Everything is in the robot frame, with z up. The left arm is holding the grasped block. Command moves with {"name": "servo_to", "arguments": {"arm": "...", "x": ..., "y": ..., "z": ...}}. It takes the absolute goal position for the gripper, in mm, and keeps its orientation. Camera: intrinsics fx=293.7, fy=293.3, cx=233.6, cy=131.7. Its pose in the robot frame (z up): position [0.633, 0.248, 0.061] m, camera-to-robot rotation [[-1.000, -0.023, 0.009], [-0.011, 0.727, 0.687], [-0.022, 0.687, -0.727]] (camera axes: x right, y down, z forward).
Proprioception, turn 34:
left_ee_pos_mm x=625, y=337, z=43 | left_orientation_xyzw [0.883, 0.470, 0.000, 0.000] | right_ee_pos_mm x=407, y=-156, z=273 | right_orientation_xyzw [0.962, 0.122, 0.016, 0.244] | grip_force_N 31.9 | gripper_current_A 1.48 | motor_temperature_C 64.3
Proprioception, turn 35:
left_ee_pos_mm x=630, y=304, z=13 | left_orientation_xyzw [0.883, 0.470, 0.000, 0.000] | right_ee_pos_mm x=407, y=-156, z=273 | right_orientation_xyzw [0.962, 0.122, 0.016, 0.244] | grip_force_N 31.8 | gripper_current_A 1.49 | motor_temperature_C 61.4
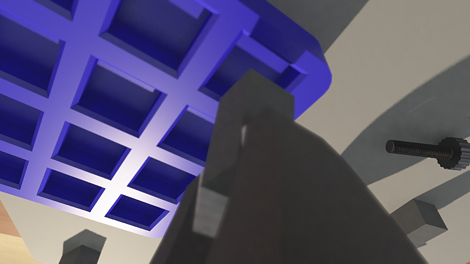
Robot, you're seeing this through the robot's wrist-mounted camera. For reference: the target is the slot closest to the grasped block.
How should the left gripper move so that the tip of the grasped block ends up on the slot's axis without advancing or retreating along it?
{"name": "servo_to", "arguments": {"arm": "left", "x": 631, "y": 305, "z": 13}}
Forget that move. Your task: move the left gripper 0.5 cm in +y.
{"name": "servo_to", "arguments": {"arm": "left", "x": 630, "y": 309, "z": 13}}
